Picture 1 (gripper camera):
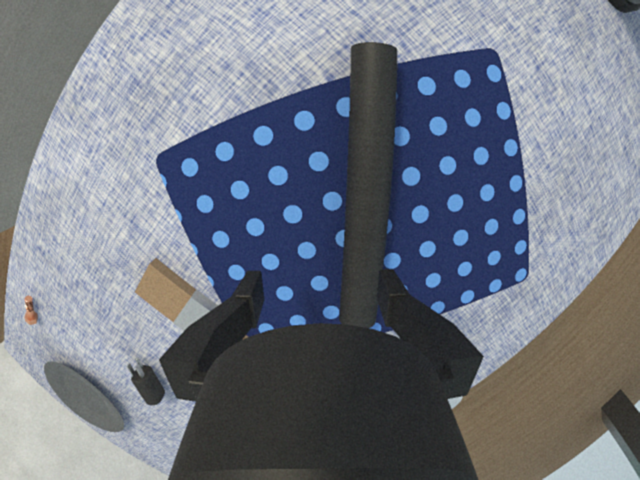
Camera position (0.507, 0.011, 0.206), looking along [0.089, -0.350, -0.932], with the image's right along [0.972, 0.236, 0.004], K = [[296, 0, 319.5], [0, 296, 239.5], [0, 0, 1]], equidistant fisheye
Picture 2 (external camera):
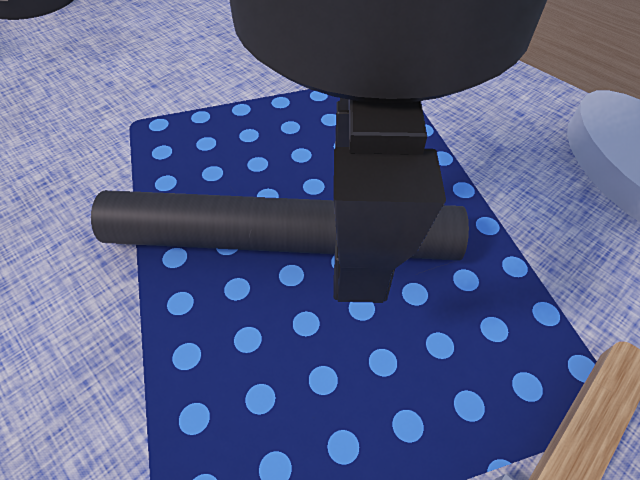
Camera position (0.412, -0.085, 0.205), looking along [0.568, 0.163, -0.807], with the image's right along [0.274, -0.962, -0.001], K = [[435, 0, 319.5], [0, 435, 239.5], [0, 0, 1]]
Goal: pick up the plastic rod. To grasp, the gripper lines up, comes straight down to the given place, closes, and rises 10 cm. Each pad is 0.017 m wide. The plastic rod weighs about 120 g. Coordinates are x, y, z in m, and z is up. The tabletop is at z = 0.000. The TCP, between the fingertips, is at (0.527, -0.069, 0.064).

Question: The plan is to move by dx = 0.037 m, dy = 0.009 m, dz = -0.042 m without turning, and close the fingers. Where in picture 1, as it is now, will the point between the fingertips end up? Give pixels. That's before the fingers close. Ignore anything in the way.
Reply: (375, 255)

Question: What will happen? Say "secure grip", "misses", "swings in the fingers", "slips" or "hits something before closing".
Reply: slips

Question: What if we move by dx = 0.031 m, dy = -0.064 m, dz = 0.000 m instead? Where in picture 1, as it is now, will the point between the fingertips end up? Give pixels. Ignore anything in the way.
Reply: (342, 372)

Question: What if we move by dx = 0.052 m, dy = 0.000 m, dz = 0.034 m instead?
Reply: (422, 338)
